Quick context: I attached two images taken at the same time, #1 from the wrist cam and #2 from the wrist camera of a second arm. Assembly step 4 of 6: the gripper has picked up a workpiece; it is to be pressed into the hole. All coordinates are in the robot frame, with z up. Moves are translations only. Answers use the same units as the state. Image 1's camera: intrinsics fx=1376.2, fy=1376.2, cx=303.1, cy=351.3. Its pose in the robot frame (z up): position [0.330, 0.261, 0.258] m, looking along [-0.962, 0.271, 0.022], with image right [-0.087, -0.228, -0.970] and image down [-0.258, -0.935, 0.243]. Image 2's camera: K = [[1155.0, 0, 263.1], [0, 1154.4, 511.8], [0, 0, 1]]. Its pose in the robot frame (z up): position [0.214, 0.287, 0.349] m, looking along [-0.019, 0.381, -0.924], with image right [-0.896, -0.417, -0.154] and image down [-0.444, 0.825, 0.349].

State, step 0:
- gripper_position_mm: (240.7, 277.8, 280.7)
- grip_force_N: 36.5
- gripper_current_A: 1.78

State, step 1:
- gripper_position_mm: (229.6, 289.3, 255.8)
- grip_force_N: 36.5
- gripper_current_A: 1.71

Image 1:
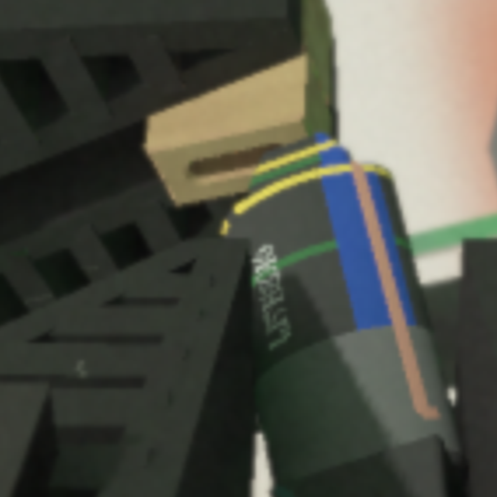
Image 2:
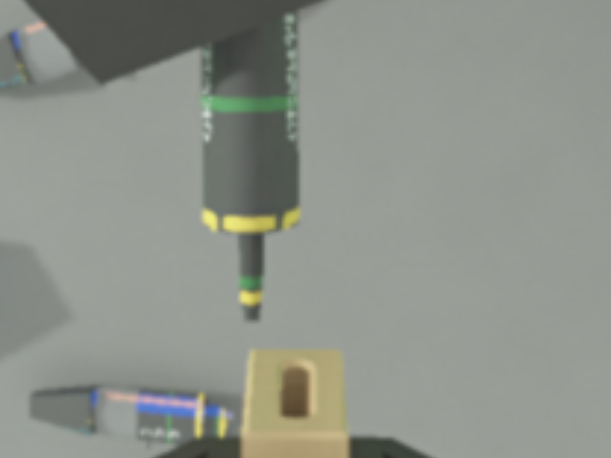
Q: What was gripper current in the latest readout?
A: 1.71 A

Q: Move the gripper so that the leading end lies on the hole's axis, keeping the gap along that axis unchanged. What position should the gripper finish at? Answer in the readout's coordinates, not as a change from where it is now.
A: (225.1, 288.7, 261.8)

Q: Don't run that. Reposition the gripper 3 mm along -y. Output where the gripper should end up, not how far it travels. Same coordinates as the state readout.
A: (229.6, 286.3, 255.8)

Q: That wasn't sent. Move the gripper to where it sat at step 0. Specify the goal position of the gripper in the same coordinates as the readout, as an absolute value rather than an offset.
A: (240.7, 277.8, 280.7)
